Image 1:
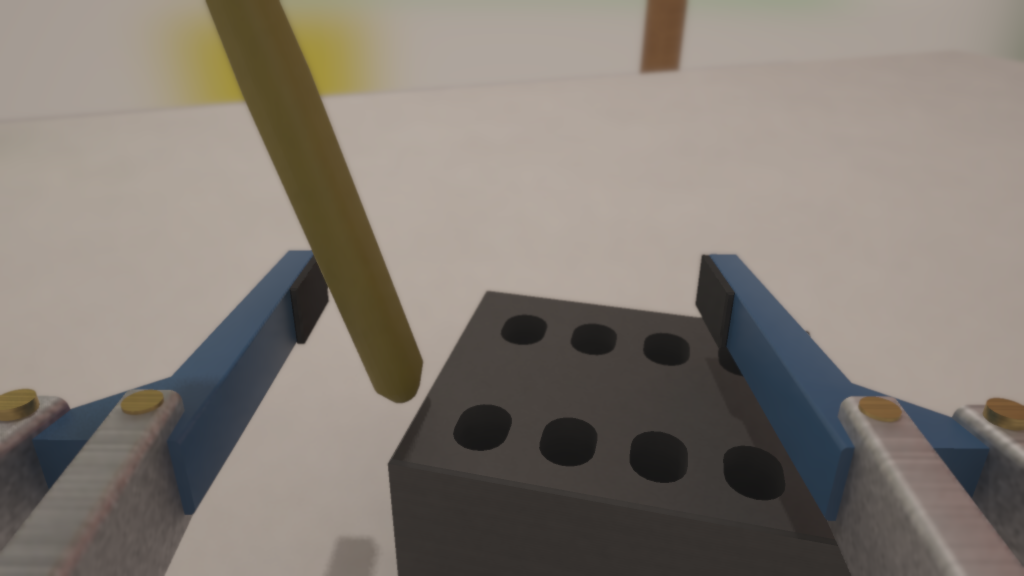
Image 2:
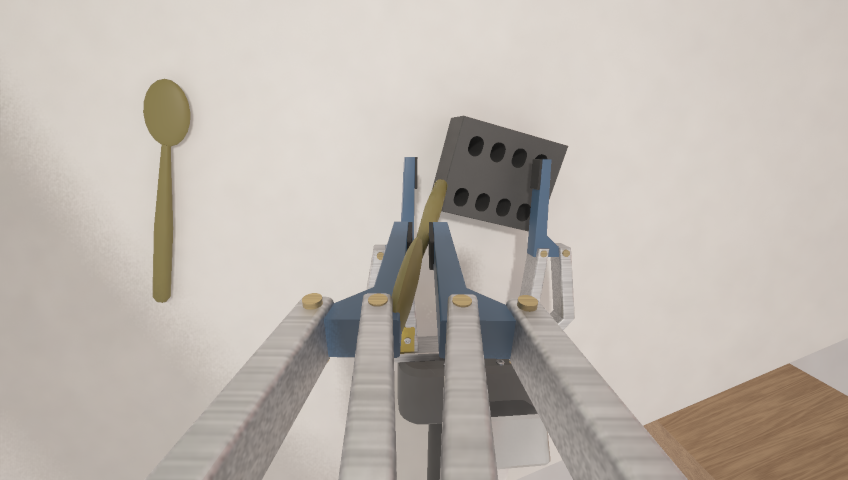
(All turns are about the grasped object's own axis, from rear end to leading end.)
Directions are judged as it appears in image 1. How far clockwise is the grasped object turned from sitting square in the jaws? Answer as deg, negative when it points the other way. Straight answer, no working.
10.6
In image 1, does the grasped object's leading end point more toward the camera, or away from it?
away
